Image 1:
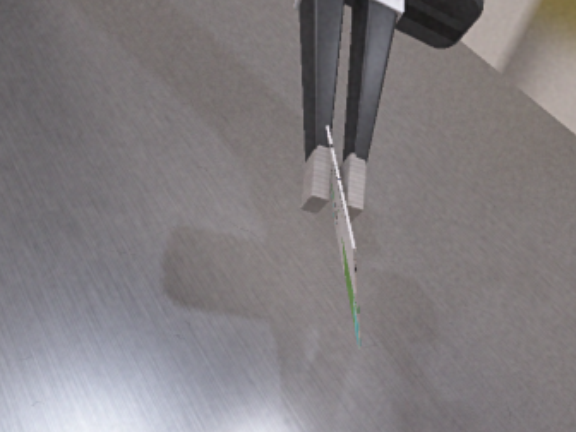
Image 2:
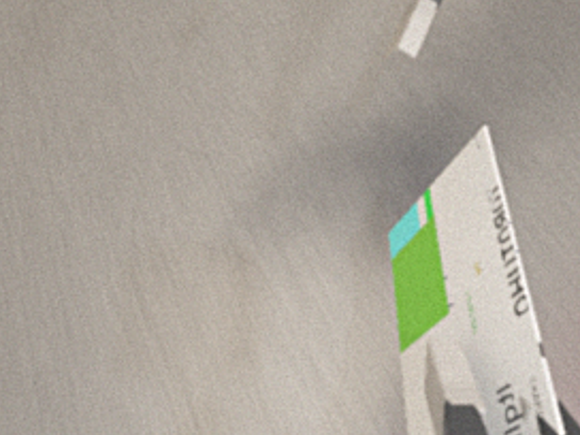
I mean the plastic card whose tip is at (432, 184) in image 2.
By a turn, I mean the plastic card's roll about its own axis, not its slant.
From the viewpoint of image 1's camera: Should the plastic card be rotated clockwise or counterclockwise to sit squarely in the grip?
Clockwise
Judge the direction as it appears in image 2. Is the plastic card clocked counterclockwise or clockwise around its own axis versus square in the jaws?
Clockwise
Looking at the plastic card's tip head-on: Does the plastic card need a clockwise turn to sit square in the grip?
Yes
